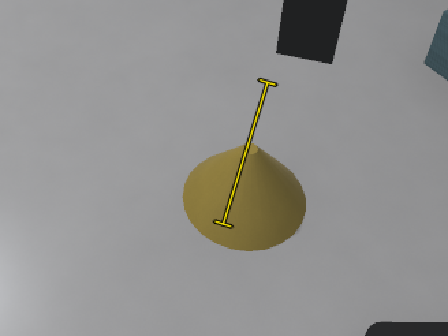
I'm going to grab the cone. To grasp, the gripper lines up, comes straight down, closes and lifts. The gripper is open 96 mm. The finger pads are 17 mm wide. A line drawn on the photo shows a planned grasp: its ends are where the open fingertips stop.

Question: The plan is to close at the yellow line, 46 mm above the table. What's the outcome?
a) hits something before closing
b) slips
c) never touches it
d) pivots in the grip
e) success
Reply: c
